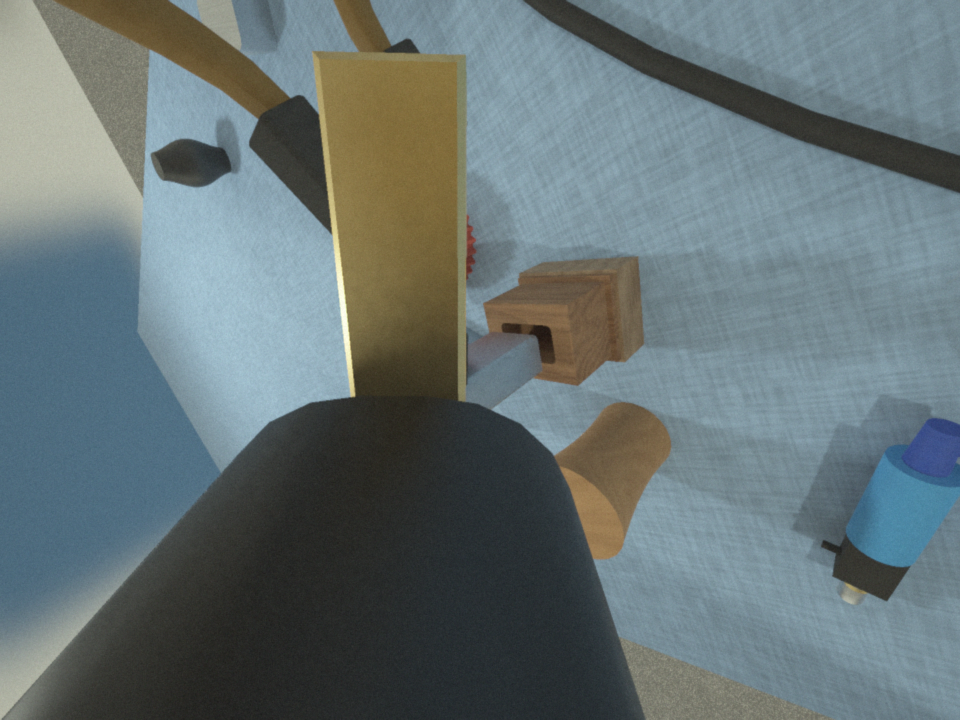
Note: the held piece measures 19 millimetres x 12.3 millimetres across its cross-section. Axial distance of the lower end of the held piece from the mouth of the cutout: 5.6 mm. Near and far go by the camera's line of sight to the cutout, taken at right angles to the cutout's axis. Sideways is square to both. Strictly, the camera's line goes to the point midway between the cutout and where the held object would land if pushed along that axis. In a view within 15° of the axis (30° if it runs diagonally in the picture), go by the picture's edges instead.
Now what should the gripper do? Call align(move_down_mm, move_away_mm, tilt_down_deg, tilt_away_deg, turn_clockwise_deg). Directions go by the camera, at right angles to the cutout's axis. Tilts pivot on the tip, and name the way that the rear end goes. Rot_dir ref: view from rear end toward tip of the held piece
align(-0.1, 0.0, 0, 0, 0)
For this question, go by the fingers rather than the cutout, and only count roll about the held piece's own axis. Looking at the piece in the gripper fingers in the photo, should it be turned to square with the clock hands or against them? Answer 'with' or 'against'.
with
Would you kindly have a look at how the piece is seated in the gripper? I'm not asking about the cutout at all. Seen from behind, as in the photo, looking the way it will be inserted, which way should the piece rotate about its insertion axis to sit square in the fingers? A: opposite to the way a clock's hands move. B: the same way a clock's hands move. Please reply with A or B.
B
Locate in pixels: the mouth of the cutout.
(527, 343)
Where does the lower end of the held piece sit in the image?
(517, 349)
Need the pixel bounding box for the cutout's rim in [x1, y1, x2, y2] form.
[500, 322, 556, 364]
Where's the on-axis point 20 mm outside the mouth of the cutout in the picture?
(488, 369)
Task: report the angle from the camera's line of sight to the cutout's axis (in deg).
44
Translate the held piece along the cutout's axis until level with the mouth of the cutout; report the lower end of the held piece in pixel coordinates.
(527, 343)
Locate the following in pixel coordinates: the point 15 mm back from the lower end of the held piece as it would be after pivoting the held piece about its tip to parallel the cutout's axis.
(486, 370)
